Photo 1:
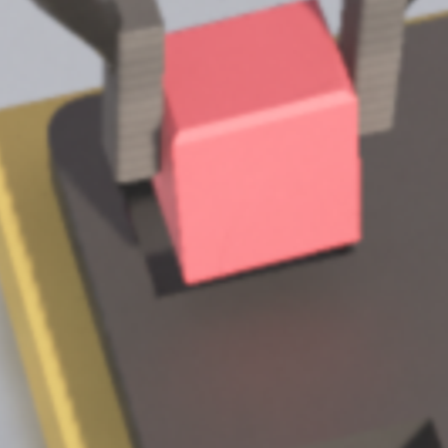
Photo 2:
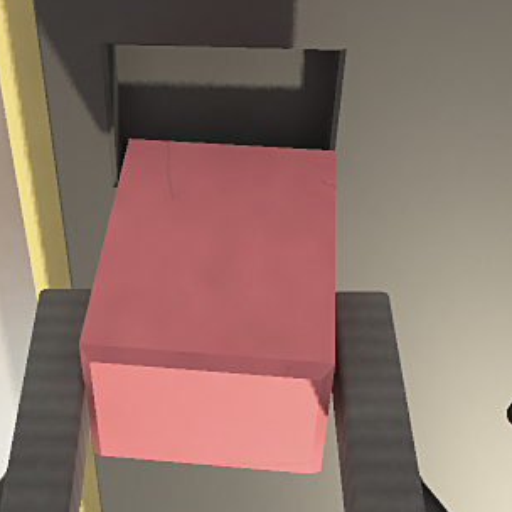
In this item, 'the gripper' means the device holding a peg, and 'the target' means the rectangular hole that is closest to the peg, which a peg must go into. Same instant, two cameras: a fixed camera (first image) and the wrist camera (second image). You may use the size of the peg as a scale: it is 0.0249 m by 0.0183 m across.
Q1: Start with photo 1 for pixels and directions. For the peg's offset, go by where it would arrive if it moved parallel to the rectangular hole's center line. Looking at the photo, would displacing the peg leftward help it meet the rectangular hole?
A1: Yes
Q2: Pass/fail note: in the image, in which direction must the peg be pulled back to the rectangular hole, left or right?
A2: Left
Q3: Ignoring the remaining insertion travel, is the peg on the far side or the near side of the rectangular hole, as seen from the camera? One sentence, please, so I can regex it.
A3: It is on the near side.
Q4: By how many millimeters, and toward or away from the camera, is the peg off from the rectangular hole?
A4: 6 mm toward the camera.
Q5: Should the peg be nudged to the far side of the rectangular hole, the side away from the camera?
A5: Yes
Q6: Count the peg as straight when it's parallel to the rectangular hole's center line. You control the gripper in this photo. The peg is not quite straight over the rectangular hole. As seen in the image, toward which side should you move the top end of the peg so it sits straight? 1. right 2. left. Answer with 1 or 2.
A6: 1
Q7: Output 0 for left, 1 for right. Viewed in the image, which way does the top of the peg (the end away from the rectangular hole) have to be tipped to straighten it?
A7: 1
